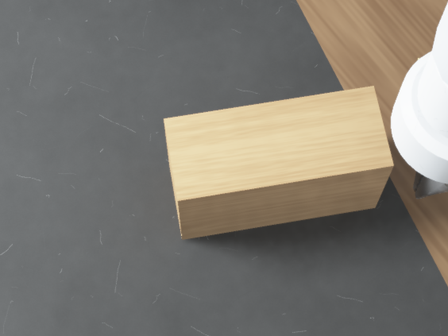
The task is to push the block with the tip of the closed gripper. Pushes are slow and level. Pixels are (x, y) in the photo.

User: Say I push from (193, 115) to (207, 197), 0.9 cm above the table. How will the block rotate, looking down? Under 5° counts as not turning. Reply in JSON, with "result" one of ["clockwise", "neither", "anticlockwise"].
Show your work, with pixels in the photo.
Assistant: In the photo, it goes mostly down.
The center of mass is at (274, 165). Projected to the push's height, it's at (272, 181).
The push's line passes left of the center of mass.
Pushing down, left of the center of mass, turns it counterclockwise.
Answer: {"result": "anticlockwise"}
